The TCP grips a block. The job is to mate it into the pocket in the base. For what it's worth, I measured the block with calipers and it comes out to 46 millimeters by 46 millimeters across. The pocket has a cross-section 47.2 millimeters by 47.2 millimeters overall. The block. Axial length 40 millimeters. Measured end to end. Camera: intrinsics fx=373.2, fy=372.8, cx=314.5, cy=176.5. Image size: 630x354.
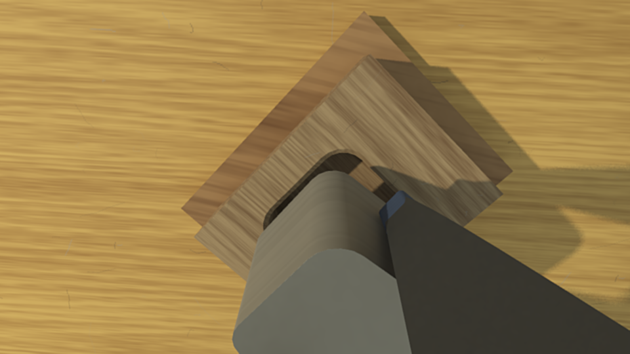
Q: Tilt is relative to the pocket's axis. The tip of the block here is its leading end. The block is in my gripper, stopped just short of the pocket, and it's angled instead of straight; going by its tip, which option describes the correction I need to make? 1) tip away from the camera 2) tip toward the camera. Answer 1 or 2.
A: 1
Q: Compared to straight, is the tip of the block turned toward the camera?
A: Yes
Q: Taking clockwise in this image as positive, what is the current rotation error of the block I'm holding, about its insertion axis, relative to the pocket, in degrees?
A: -4°
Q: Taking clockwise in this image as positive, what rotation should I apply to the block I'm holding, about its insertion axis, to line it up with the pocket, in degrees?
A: +4°
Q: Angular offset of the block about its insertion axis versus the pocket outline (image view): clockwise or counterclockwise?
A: counterclockwise
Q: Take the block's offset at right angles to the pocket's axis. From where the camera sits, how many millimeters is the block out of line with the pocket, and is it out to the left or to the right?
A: 2.5 mm, to the left
